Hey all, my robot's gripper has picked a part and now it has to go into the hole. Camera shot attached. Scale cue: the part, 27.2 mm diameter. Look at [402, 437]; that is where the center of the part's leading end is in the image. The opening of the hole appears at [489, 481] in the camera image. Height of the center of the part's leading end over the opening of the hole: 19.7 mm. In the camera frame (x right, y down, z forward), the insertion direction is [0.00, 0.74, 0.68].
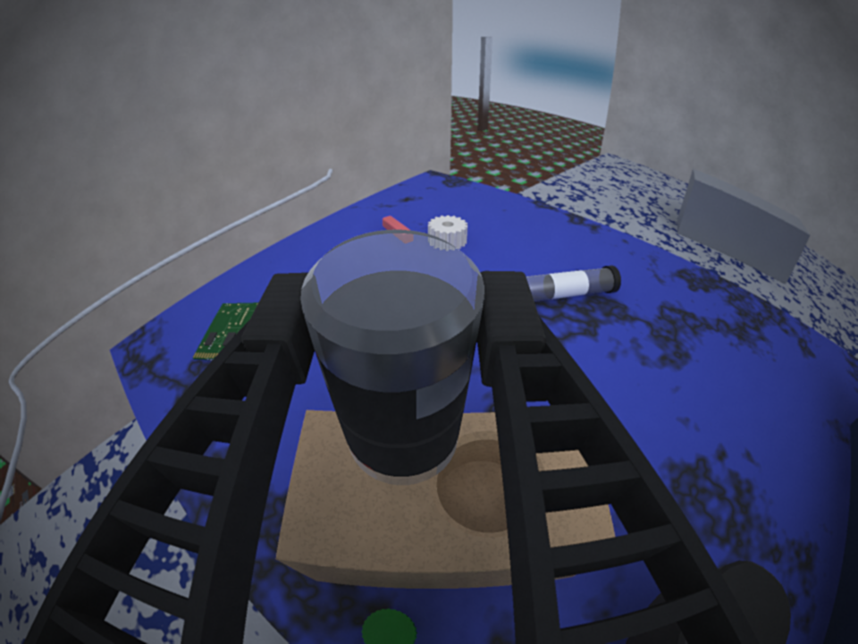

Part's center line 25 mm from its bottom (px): [398, 380]
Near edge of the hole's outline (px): [487, 530]
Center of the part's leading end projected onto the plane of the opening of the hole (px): [407, 469]

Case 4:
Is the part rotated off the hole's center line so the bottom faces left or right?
Left

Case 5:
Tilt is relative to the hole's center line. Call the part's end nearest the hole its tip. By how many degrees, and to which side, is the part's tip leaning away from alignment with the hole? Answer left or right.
2 degrees, left

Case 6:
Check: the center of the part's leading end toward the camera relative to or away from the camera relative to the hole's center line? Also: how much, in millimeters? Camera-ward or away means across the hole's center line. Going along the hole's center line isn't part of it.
2 mm away

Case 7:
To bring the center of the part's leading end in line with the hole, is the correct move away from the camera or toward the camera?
Toward

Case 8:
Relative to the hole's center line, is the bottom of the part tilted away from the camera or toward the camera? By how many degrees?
3° away

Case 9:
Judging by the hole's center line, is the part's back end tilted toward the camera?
Yes
